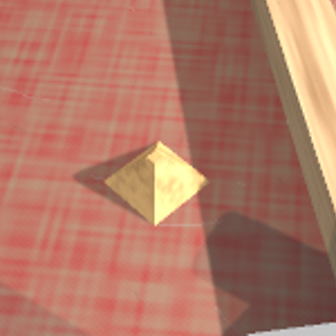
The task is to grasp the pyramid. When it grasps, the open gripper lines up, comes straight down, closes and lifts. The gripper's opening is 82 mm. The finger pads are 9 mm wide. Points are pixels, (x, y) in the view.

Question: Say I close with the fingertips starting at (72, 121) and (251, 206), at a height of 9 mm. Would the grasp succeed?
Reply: No.
